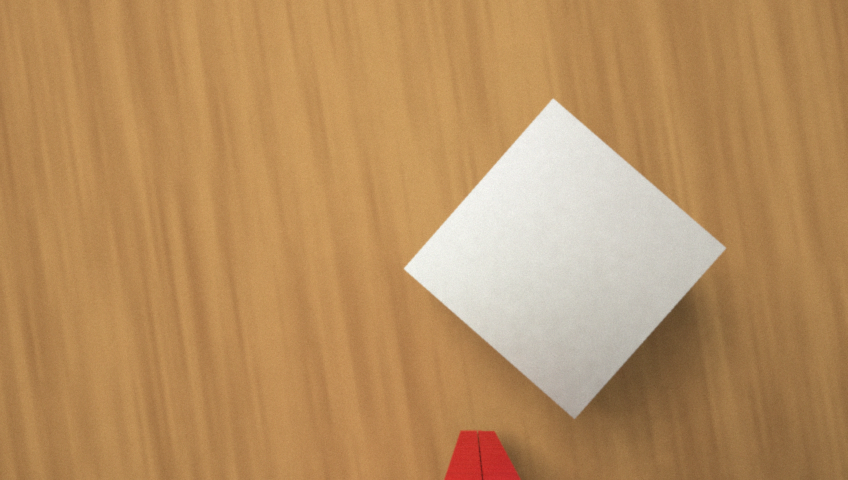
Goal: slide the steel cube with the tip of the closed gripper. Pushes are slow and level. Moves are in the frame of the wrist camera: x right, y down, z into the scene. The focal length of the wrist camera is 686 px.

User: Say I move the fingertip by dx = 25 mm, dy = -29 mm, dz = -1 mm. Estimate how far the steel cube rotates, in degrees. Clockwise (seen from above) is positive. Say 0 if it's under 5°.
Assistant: -40
